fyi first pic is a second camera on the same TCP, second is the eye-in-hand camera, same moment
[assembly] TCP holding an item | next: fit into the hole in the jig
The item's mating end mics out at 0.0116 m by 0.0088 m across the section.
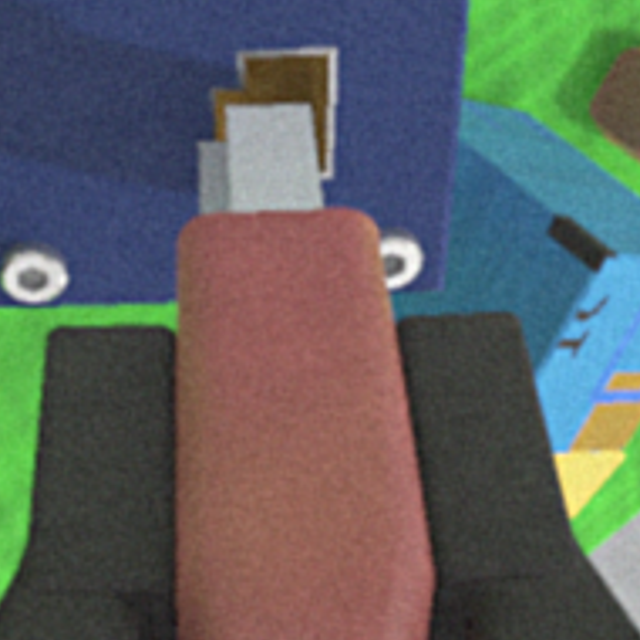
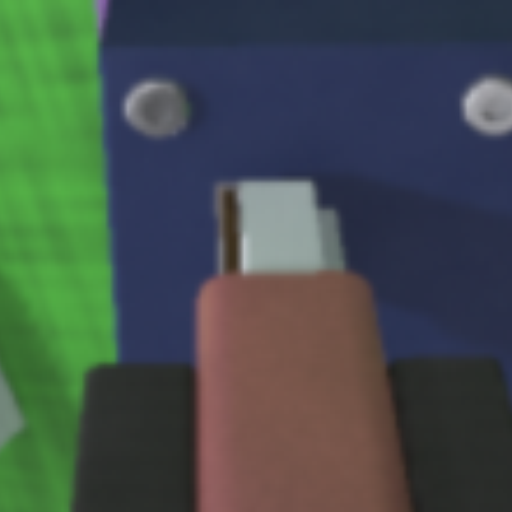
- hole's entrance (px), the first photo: (286, 116)
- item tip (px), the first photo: (267, 164)
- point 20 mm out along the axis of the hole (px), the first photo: (309, 278)
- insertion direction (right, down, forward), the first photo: [-0.02, -0.51, 0.86]
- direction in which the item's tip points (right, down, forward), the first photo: [0.01, -0.47, 0.88]
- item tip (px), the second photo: (276, 231)
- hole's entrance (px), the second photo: (258, 240)
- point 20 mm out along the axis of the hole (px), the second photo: (261, 370)
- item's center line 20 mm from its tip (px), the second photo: (288, 372)
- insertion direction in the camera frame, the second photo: [0.04, -0.43, 0.90]
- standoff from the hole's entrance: 2.7 mm
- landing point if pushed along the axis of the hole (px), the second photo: (275, 216)
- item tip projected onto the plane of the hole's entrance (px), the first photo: (265, 144)
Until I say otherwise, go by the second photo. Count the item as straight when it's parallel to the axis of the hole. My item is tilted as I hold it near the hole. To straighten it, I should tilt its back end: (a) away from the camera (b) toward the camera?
b
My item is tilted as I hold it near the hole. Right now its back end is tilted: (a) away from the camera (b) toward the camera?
a
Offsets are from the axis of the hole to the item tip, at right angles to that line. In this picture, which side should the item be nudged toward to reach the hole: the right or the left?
It should be nudged toward the left.
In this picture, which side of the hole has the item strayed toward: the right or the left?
It has strayed toward the right.
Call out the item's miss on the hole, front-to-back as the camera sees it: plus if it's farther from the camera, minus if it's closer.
-2.8 mm
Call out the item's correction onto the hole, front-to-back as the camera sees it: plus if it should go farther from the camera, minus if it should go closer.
+2.8 mm
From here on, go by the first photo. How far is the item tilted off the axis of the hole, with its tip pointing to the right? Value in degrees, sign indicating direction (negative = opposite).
1
